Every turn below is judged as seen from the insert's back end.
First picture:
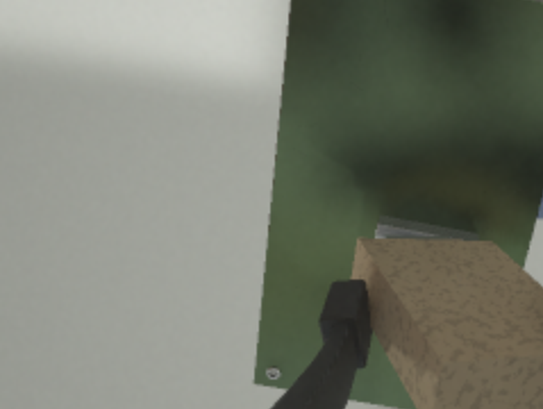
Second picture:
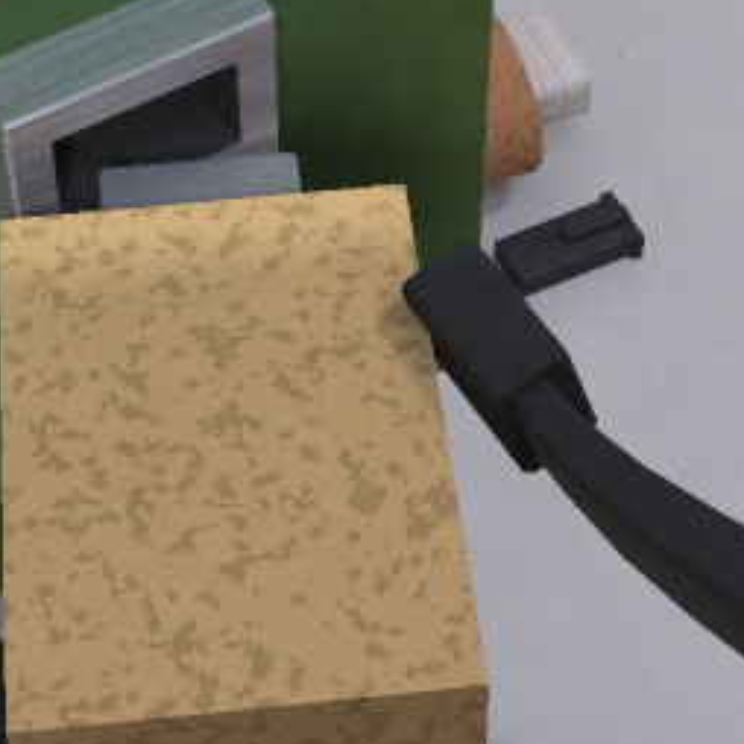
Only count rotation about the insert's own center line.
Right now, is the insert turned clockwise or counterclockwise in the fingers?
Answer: clockwise
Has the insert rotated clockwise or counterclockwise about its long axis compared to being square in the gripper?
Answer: clockwise
